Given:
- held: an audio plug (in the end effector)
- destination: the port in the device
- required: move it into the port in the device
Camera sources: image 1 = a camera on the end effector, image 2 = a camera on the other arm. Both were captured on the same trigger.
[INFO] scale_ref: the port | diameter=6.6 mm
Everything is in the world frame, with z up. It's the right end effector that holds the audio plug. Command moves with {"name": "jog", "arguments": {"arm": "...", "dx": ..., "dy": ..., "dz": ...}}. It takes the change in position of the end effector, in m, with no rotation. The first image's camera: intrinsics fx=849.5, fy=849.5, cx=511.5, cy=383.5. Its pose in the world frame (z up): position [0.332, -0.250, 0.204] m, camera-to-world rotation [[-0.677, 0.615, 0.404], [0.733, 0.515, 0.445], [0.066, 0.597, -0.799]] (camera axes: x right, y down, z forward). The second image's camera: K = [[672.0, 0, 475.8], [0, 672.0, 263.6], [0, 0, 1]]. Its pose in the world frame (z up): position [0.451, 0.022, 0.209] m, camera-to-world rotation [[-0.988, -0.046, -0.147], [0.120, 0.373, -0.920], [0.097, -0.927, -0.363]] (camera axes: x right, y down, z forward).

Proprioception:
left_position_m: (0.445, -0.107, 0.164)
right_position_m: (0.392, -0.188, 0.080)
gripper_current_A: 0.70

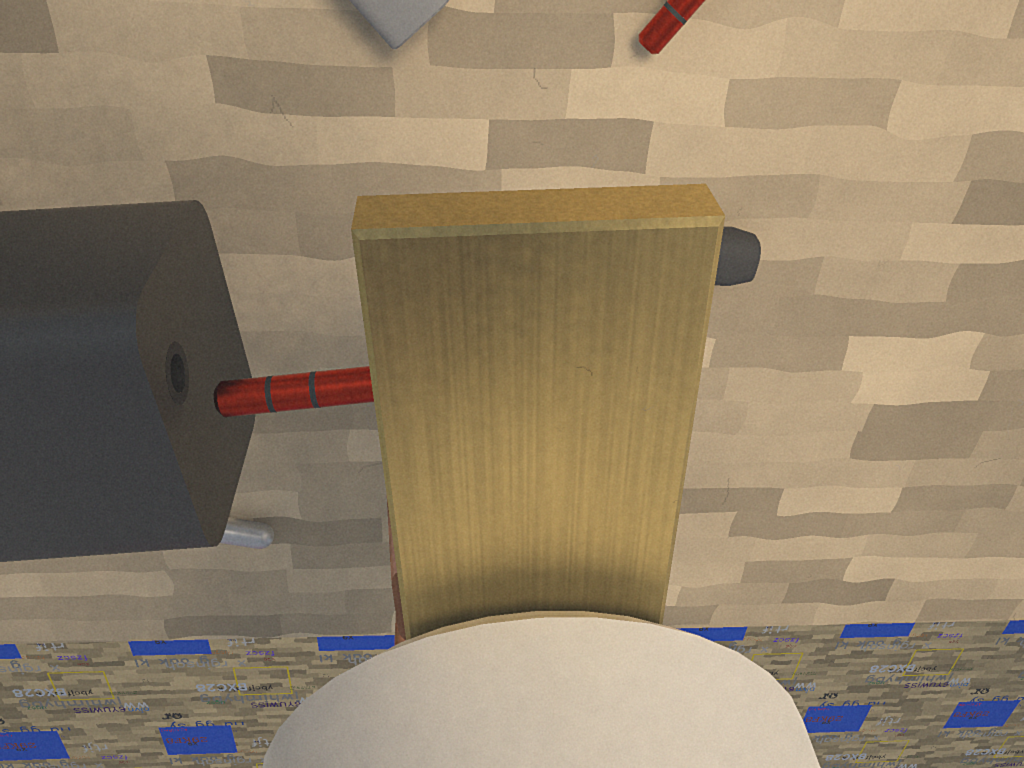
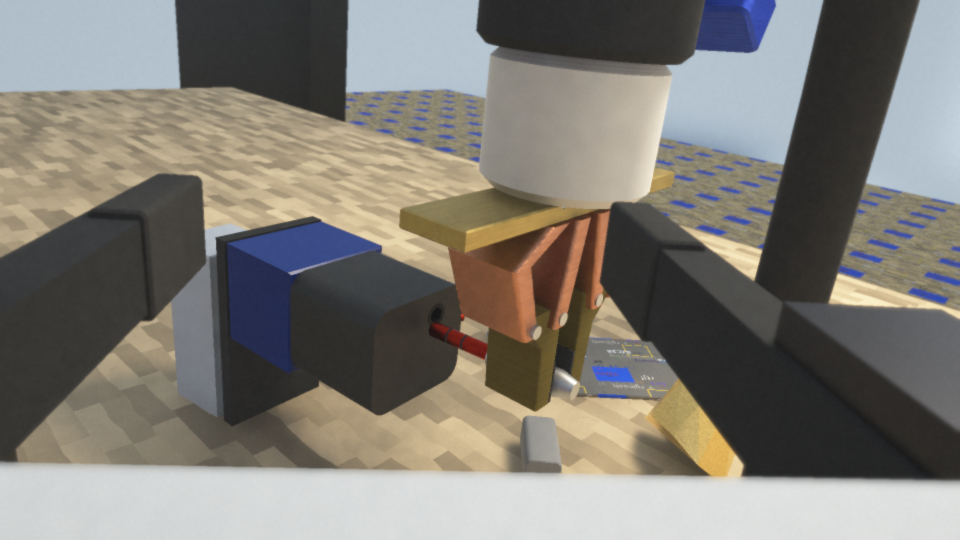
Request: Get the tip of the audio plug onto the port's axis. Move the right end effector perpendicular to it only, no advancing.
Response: {"name": "jog", "arguments": {"arm": "right", "dx": -0.005, "dy": -0.005, "dz": 0.002}}
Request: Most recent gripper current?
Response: 0.70 A
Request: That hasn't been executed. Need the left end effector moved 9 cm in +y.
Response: {"name": "jog", "arguments": {"arm": "left", "dx": 0.000, "dy": 0.090, "dz": 0.000}}
